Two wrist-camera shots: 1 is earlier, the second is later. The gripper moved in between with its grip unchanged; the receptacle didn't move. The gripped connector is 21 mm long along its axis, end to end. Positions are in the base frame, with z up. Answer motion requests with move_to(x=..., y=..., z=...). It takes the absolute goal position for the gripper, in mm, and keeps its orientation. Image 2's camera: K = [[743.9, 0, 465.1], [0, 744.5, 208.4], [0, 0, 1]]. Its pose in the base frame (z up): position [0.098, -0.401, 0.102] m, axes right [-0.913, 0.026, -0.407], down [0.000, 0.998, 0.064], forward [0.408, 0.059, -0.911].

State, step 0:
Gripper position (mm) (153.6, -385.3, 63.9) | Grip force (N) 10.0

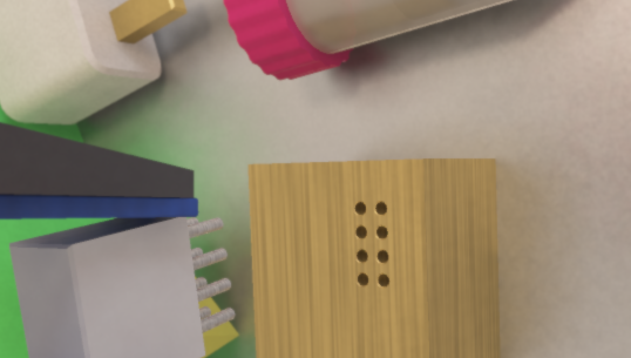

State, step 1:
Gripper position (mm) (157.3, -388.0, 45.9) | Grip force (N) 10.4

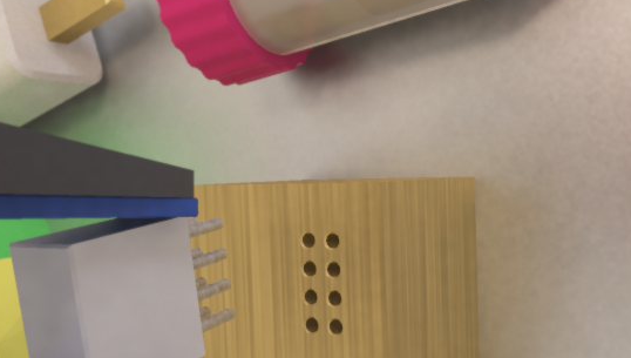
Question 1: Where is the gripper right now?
(157.3, -388.0, 45.9)
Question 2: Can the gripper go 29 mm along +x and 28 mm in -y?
move_to(x=186.3, y=-416.0, z=45.9)
